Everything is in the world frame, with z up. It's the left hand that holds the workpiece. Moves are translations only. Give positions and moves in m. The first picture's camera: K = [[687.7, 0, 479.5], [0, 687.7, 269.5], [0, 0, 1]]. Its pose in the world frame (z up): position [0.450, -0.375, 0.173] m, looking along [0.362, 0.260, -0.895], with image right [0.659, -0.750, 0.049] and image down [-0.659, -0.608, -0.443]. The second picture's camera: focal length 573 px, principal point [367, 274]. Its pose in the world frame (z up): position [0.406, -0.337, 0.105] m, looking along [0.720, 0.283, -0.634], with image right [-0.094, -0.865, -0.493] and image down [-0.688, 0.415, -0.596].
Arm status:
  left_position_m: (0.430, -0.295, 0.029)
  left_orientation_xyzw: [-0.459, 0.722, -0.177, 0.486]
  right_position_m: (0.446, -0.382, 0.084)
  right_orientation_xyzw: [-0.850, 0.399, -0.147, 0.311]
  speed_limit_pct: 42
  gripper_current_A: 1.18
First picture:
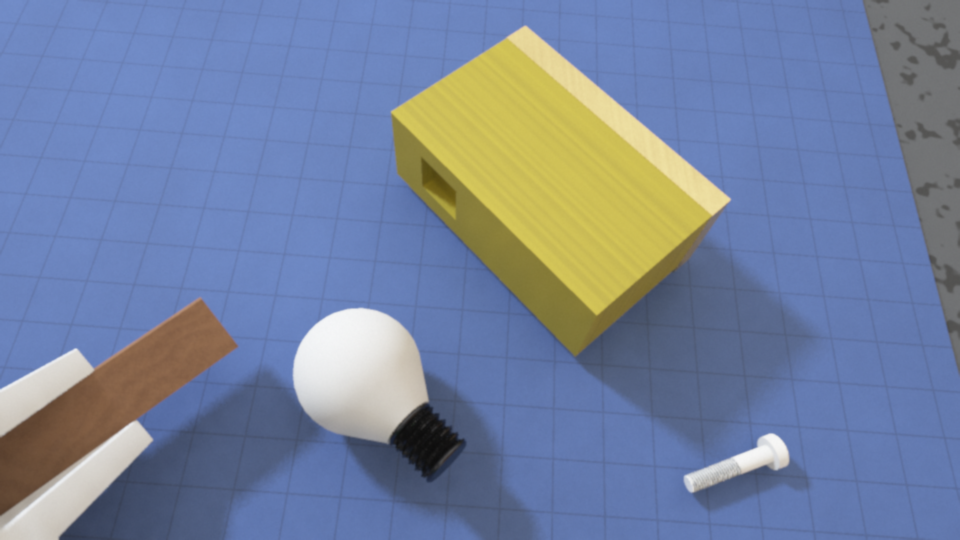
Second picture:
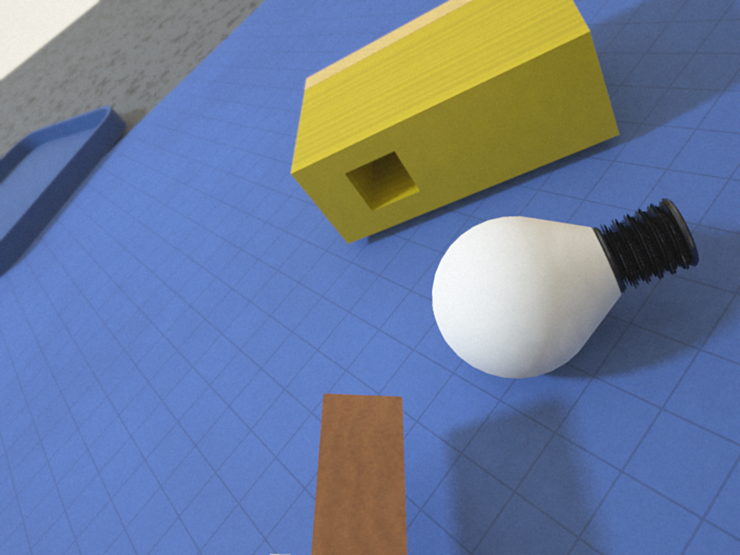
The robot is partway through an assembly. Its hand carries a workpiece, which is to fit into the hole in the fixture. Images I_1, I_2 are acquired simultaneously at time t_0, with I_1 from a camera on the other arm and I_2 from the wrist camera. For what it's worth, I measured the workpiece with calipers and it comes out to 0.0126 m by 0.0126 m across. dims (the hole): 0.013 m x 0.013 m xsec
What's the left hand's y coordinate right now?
-0.295
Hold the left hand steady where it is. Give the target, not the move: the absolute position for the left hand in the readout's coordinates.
(0.430, -0.295, 0.029)
